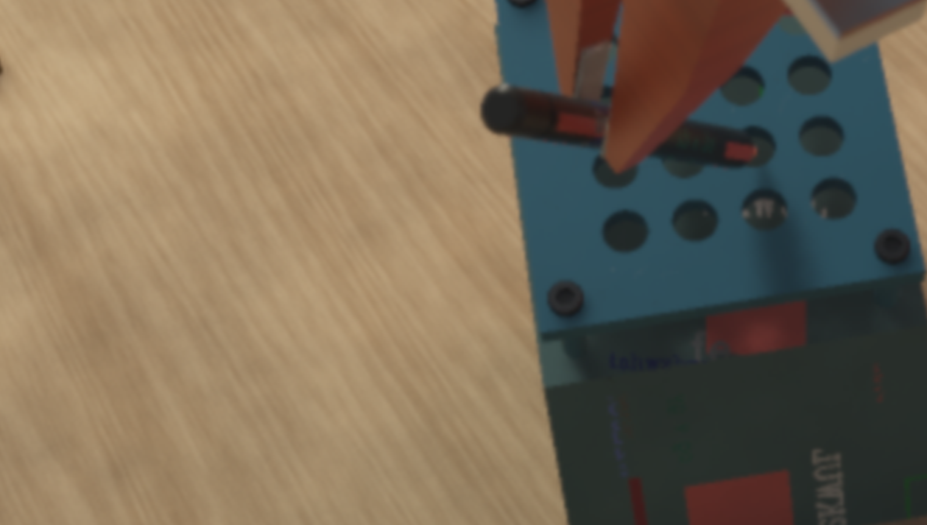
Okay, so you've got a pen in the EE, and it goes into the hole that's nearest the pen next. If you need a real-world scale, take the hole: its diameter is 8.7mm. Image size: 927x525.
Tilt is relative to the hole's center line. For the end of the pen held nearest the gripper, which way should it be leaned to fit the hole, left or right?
right
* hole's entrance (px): (753,146)
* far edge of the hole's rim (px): (752,125)
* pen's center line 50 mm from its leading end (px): (653,135)
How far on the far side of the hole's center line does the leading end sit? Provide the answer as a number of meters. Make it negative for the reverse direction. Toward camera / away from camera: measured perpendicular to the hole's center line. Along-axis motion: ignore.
-0.0023
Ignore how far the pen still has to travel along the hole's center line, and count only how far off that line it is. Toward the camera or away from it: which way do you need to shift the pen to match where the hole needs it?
Away
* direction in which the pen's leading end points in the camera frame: [0.32, 0.09, 0.94]
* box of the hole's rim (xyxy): [730, 126, 776, 167]
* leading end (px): (756,152)
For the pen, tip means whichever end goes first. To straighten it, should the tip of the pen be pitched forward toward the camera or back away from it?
The tip should be pitched forward toward the camera.
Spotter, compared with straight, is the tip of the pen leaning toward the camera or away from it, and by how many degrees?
Away from the camera, 21°
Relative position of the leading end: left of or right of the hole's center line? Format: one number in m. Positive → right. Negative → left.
0.0006
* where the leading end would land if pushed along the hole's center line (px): (756,157)
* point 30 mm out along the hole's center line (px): (751,76)
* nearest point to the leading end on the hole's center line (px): (753,141)
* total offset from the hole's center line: 0.0023 m
